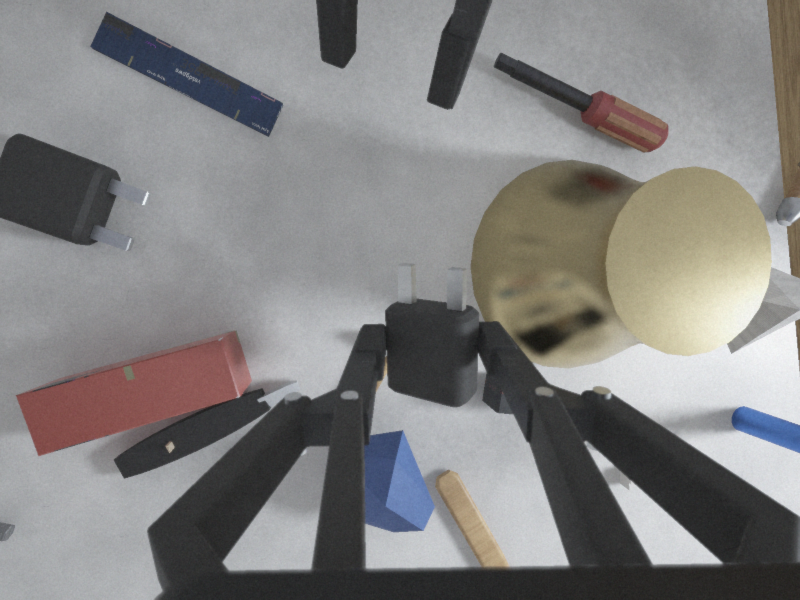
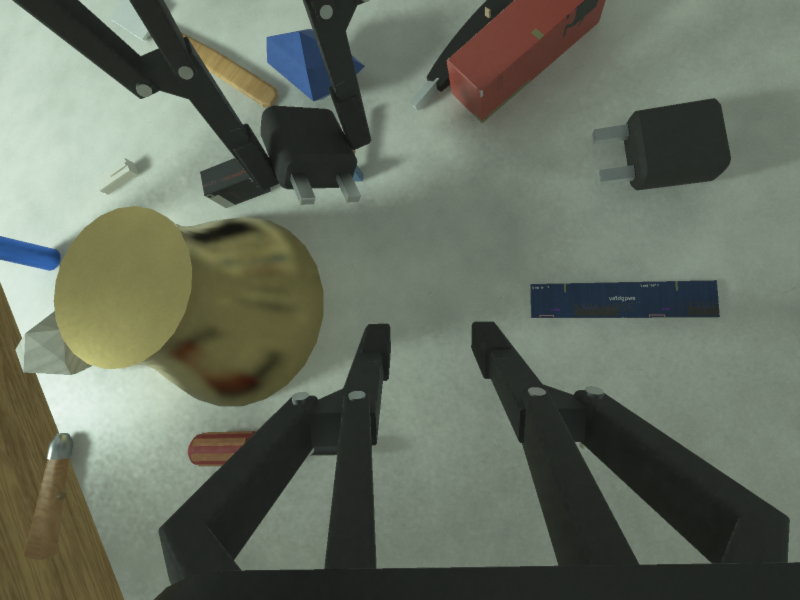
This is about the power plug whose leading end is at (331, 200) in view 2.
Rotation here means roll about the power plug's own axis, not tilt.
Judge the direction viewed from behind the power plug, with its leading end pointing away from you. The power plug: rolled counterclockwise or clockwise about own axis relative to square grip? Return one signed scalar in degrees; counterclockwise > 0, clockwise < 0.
30

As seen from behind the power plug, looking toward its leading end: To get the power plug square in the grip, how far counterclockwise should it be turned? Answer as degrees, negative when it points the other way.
-30

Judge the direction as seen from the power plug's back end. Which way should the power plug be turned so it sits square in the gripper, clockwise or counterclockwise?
Clockwise

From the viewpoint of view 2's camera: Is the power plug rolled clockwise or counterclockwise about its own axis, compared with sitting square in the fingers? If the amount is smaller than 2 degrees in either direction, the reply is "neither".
Clockwise
